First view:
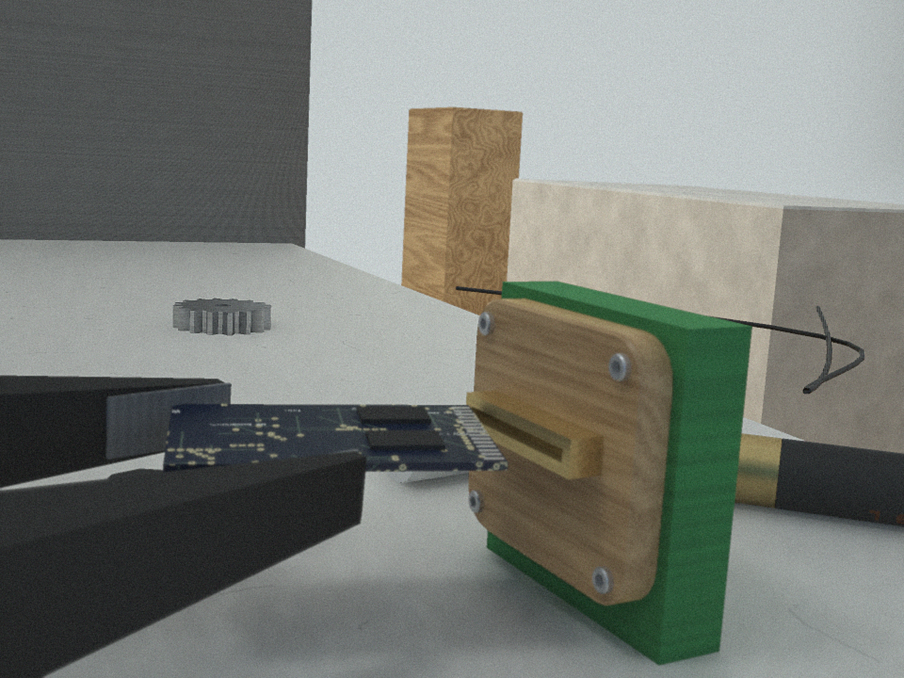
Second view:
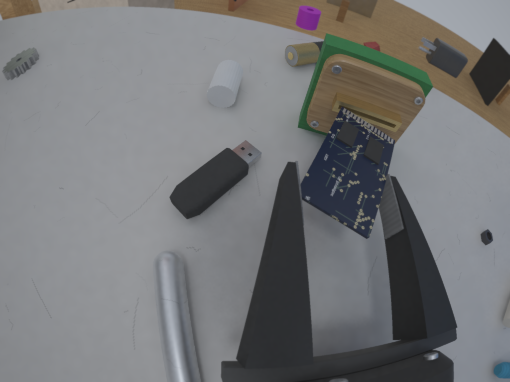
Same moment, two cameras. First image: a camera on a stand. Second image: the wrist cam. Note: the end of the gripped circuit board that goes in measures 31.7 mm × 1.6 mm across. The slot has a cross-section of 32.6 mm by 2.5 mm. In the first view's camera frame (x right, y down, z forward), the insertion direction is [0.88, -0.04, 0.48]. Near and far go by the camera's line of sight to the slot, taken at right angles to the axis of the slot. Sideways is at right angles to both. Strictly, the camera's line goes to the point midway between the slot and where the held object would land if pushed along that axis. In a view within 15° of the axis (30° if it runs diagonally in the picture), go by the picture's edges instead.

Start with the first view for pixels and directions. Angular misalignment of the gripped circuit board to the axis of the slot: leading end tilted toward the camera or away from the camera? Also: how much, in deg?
Toward, 16°
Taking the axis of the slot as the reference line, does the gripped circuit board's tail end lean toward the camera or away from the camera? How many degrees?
Away, 16°
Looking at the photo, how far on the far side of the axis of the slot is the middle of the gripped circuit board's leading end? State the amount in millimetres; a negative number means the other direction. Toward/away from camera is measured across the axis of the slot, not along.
0
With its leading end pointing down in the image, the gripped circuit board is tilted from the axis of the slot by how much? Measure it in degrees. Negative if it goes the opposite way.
5
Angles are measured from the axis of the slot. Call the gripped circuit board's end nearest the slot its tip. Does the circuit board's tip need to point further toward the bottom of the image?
No
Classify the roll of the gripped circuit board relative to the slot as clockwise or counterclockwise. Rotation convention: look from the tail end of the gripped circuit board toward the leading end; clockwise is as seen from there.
Clockwise
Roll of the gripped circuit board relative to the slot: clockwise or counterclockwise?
Clockwise
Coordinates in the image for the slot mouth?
[513, 432]
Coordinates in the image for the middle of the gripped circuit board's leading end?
[487, 435]
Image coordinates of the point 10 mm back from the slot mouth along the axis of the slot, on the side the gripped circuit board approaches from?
[467, 436]
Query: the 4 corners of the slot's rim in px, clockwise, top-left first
[471, 406], [562, 449], [561, 462], [470, 418]
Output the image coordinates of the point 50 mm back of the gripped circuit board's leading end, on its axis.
[211, 436]
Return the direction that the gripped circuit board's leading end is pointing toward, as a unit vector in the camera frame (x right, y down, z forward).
[0.98, 0.02, 0.21]
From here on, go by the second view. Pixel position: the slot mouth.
[368, 116]
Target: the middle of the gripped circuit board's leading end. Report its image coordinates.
[368, 124]
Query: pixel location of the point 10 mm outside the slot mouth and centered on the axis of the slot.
[369, 130]
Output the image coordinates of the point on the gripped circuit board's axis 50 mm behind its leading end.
[339, 201]
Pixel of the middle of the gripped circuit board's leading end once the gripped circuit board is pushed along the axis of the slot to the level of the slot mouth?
[367, 116]
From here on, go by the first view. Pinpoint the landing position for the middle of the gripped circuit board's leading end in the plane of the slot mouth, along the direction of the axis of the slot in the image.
[513, 432]
